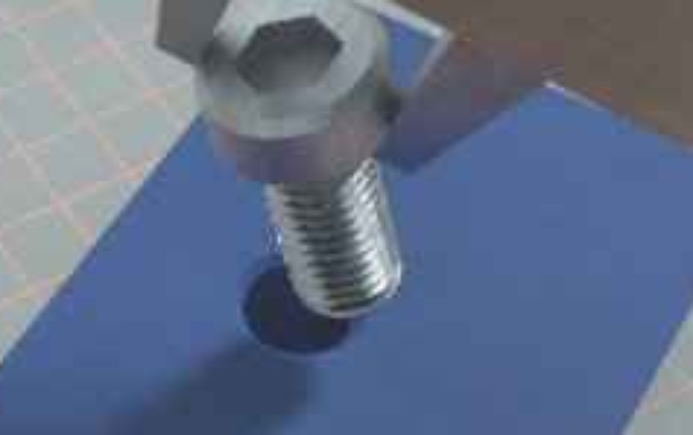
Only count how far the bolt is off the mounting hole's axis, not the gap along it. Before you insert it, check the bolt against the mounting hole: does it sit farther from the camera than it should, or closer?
Closer
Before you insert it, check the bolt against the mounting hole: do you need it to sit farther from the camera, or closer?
Farther
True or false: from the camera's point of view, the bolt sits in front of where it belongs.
True
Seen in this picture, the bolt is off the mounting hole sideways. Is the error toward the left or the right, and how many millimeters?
Toward the right, 7.5 mm
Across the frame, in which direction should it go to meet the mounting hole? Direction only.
left
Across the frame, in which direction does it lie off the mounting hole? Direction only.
right
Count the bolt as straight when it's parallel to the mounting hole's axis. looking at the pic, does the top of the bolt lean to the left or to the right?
left
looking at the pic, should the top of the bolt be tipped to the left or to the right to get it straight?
right
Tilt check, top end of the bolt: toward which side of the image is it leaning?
Left
